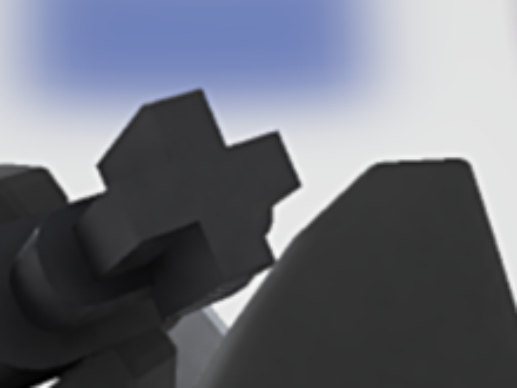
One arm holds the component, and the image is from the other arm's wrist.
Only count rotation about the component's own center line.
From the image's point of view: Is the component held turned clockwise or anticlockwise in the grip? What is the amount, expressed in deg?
11° clockwise
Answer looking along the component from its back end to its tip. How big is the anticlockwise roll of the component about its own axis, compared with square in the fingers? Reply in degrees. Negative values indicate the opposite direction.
+11
